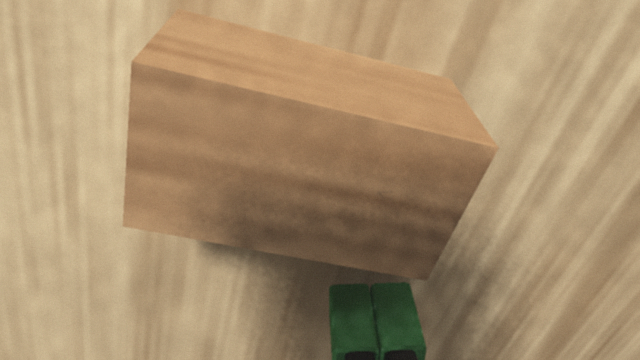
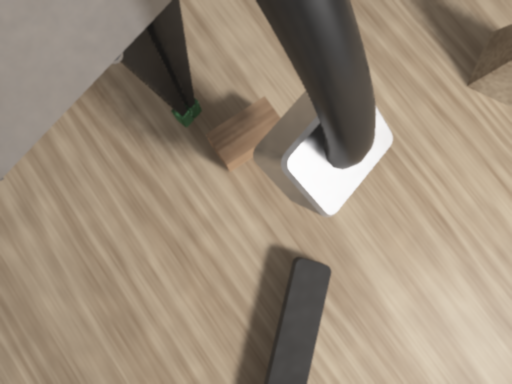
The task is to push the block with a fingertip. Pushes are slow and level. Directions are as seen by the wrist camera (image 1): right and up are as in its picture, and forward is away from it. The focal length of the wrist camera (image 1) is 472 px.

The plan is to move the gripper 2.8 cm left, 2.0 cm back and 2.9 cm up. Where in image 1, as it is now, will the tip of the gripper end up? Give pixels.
(188, 129)

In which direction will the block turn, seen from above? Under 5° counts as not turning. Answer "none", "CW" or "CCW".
CW
